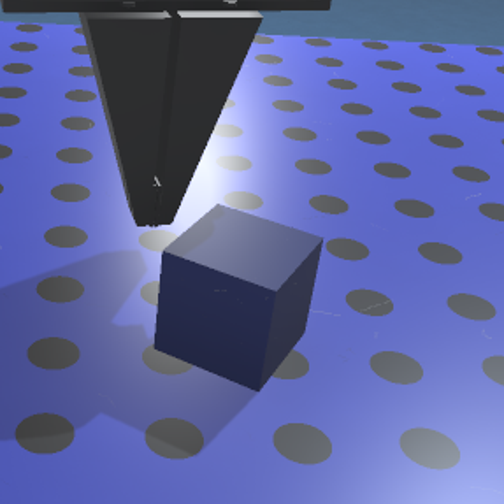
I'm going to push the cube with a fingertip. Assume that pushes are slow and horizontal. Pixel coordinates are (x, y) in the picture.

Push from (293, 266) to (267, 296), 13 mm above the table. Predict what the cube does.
It slides, and turns clockwise by about 10° (seen from above).
